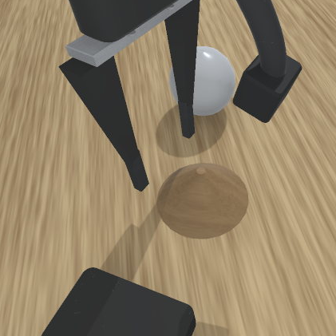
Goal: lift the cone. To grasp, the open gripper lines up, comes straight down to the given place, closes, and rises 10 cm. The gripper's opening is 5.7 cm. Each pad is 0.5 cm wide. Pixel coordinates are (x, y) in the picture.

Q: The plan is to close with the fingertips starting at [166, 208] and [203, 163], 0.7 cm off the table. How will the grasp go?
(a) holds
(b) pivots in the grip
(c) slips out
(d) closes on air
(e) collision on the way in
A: e
